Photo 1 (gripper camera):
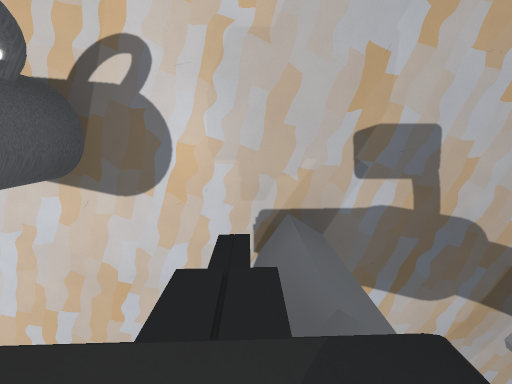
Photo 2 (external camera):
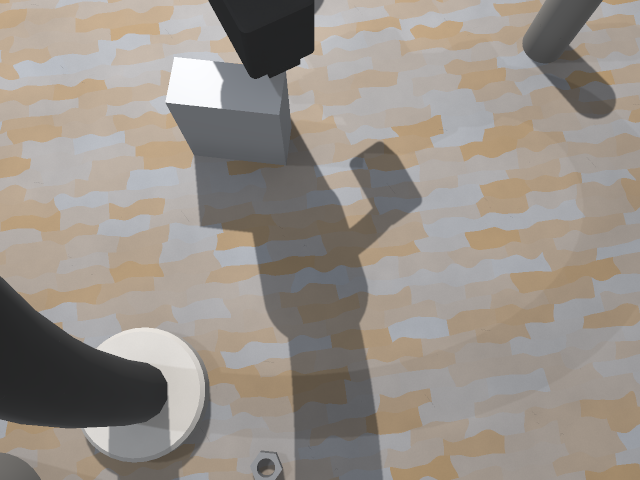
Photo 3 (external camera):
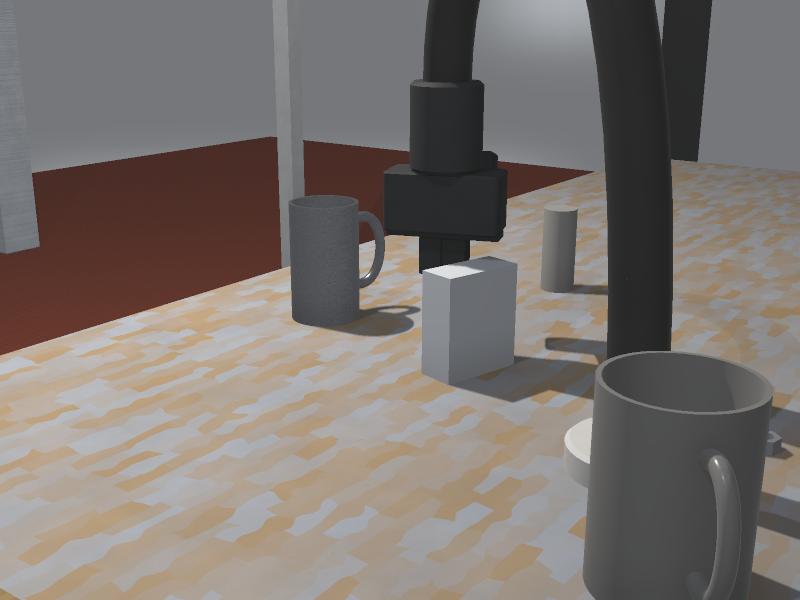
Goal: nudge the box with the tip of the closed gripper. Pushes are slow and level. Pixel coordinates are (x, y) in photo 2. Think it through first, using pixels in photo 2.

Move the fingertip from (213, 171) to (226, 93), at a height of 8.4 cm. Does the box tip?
Center of mass: (235, 116)
The push is 8.4 cm up, and the edge of the base is 1.7 cm past the center of mass.
Tipping takes table friction over about 0.2, and most tables have more.
Answer: Yes
